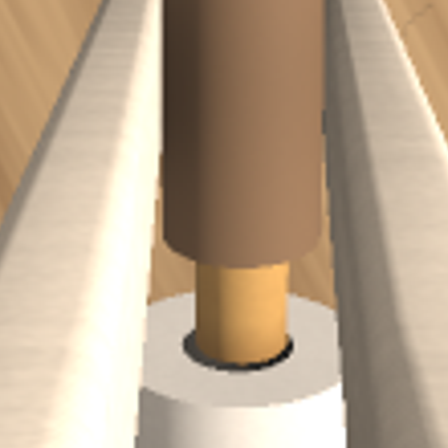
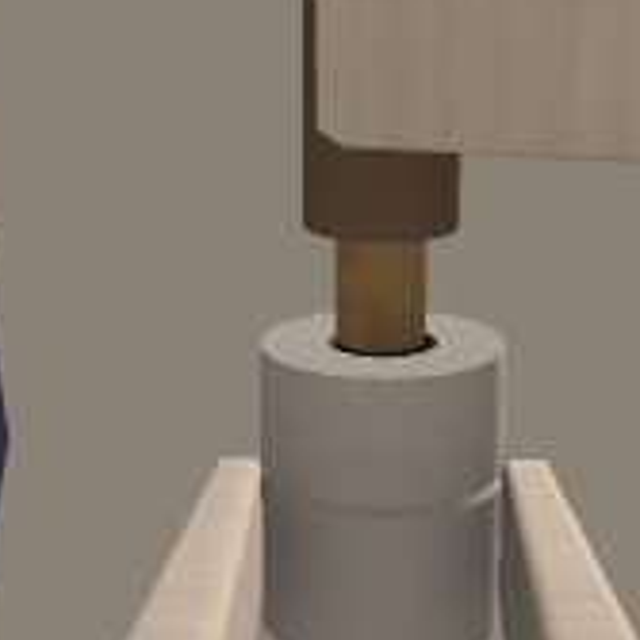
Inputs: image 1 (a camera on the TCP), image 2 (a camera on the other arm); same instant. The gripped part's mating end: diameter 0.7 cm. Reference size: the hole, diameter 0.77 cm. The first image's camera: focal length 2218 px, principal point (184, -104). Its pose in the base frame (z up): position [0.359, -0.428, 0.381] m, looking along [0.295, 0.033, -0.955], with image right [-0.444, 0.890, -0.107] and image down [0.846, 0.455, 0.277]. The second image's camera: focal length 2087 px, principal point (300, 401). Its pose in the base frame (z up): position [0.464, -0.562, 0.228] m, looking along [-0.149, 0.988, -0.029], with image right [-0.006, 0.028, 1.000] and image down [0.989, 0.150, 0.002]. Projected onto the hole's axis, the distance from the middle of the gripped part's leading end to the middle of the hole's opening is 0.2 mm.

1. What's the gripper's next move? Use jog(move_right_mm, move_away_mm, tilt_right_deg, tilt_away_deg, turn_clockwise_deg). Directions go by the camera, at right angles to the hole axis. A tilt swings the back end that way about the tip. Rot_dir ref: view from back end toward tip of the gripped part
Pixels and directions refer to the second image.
jog(0.2, -0.2, 0, 0, 0)
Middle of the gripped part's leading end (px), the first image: (241, 342)
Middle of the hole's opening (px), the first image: (237, 344)
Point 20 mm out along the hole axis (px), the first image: (239, 97)
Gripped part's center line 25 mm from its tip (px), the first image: (242, 30)
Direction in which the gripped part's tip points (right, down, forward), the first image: [0.00, 0.96, 0.28]
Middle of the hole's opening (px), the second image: (382, 341)
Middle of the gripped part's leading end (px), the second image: (380, 339)
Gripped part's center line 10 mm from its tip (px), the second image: (381, 211)
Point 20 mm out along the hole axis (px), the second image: (384, 82)
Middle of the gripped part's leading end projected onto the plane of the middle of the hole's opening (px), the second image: (380, 341)
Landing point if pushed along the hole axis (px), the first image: (241, 344)
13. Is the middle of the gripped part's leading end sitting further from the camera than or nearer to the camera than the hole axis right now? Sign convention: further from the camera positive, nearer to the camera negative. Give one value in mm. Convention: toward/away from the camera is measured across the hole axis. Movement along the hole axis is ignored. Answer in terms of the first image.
0.1
